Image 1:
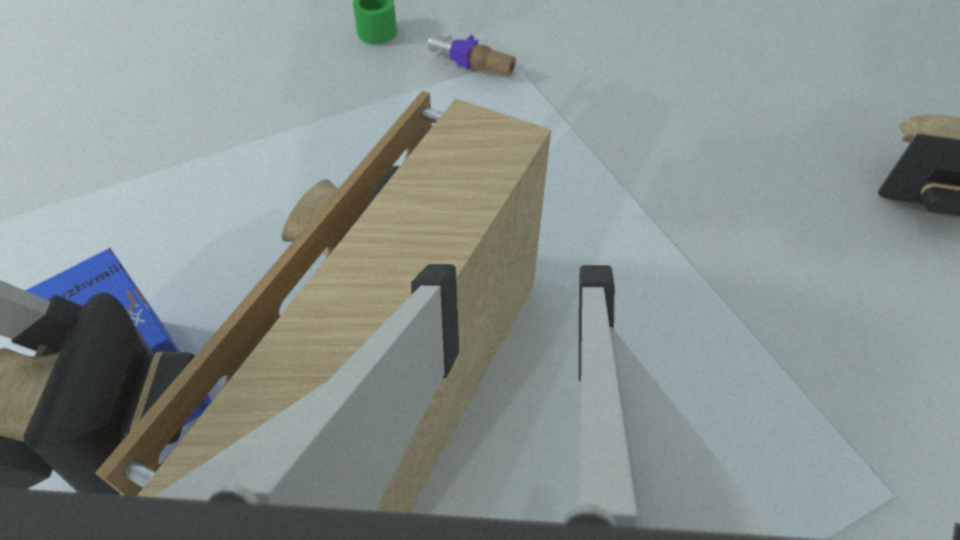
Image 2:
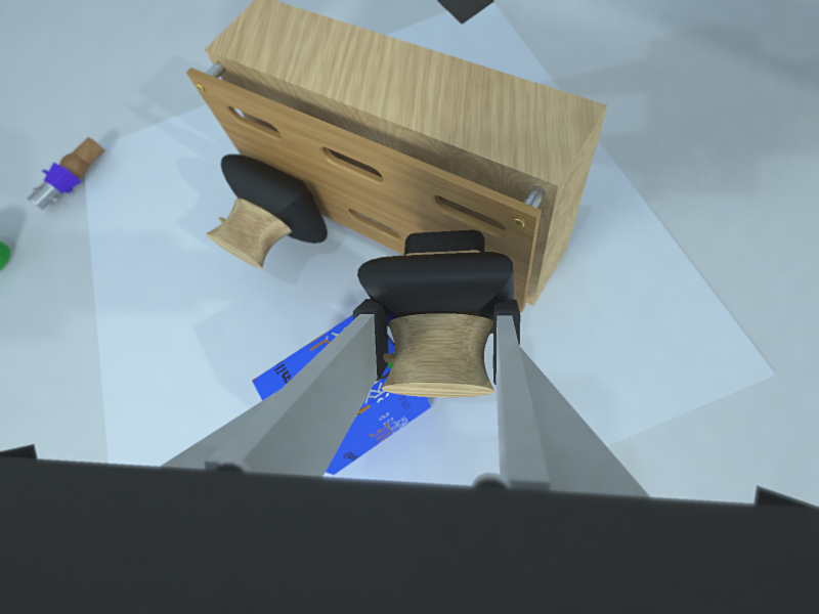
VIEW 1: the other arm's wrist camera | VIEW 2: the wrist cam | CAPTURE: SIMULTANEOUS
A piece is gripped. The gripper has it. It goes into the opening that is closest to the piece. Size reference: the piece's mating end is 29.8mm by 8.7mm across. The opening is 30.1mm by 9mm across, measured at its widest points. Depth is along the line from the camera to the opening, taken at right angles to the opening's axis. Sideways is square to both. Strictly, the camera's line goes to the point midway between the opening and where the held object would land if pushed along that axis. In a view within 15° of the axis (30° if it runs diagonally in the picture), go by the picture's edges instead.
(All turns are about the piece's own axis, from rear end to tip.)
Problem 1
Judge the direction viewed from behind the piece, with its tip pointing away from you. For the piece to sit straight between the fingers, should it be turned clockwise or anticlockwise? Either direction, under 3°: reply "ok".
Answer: clockwise
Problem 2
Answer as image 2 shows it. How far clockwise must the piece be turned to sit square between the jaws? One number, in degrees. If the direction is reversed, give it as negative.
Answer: 4.0
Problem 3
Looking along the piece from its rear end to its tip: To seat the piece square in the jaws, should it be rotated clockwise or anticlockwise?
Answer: clockwise
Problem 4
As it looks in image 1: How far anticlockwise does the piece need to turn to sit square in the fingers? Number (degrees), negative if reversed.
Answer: 4.0
